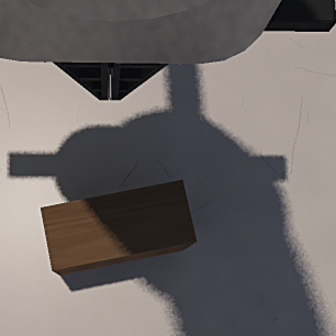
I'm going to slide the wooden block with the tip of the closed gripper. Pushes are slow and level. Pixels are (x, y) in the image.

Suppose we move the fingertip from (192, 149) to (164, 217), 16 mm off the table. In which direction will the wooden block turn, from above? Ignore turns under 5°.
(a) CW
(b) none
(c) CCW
a
